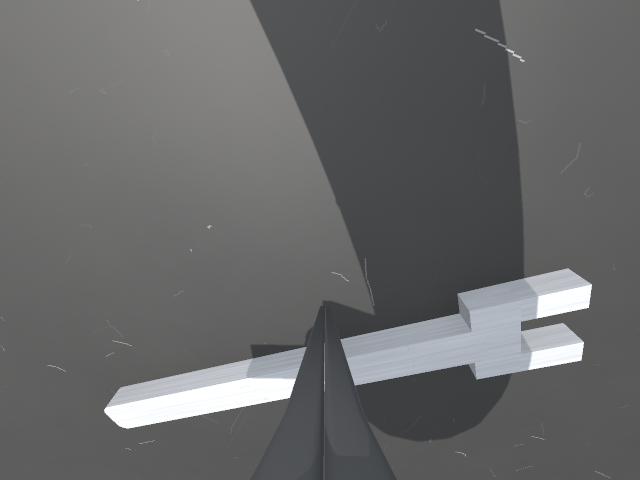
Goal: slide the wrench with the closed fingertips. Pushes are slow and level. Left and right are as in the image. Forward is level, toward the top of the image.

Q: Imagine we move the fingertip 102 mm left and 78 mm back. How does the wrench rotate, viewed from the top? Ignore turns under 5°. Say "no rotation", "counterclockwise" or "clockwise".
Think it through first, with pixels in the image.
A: The push goes from (324, 310) to (157, 408).
In the image, it goes mostly left.
The center of mass is at (337, 364).
The push's line passes above the center of mass.
Pushing left, above the center of mass, turns it counterclockwise.
Answer: counterclockwise
